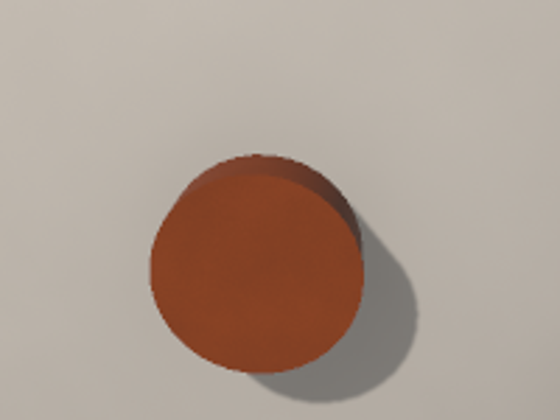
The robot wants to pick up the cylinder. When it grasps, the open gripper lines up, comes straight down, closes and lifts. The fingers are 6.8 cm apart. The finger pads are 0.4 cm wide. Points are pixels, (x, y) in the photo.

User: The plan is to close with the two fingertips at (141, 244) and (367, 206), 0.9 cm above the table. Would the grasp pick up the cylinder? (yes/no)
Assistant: yes
